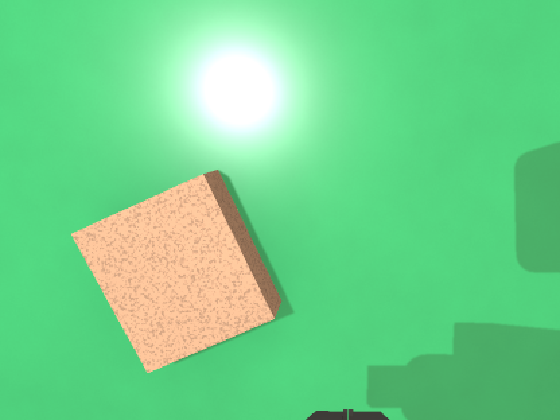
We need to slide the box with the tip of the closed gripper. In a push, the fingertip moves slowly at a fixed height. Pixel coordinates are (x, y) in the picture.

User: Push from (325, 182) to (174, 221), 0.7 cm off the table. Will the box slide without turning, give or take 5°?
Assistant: No.
